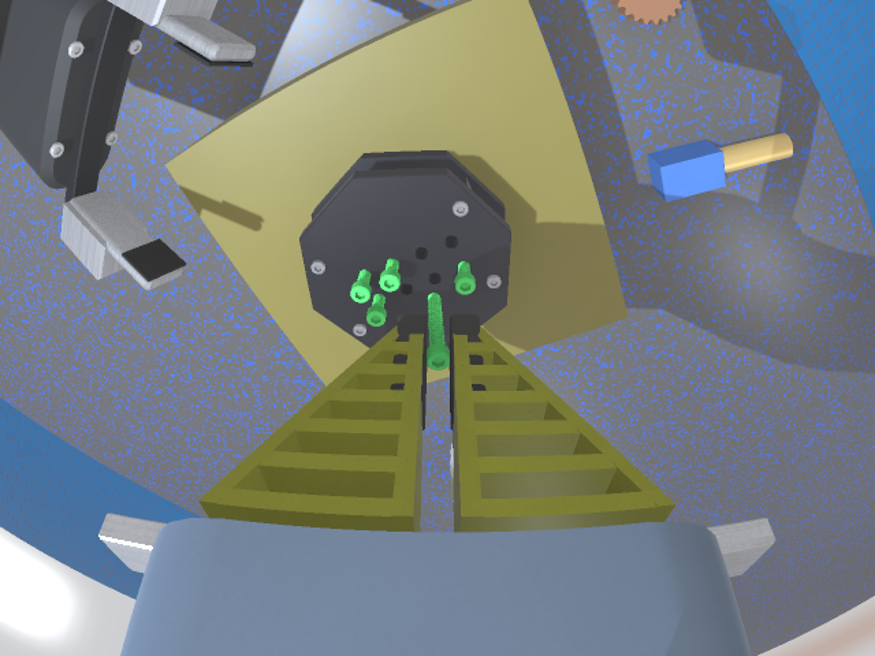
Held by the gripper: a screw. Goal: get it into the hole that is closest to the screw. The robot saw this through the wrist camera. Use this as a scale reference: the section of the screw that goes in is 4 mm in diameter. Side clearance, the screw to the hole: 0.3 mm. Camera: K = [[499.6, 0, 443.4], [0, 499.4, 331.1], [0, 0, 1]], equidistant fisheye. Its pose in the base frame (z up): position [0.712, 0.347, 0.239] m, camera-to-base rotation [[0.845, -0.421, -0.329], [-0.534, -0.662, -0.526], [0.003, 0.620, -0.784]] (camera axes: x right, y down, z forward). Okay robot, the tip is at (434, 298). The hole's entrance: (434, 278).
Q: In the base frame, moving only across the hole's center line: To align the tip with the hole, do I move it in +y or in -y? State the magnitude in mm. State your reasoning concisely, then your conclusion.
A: Move right ≈ 0.1 mm, along [0.83, -0.56, 0.00]
Move away from the camera ≈ 3.3 mm, along [-0.56, -0.83, 0.00]
y: 0.1 × -0.56 + 3.3 × -0.83 = -2.8 mm
Final answer: 2.8 mm -y

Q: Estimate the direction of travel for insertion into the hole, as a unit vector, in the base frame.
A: [0.00, 0.00, -1.00]

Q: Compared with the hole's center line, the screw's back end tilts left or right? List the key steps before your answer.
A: Tip at (434, 298)
20 mm back along its center line: (437, 339)
If it were straight, that would be at (433, 341)
The difference has a component of 3.9 px right
At about 3.79 px/mm, that's 3.9 / 3.79 = 1.0 mm
Its back end leans asin(1.0 / 20) = 3° that way, so its tip points left
Final answer: Right

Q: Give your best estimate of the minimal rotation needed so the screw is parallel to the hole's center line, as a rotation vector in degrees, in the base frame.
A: [-1, -3, 0]

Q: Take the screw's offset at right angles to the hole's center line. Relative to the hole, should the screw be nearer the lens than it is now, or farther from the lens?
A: Farther

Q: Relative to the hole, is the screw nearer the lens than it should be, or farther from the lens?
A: Nearer
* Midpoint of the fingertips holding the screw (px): (438, 334)
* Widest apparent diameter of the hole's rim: 14 px
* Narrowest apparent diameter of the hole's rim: 12 px
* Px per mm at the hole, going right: 3.1
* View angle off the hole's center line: 32°
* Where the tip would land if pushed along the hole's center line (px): (434, 270)
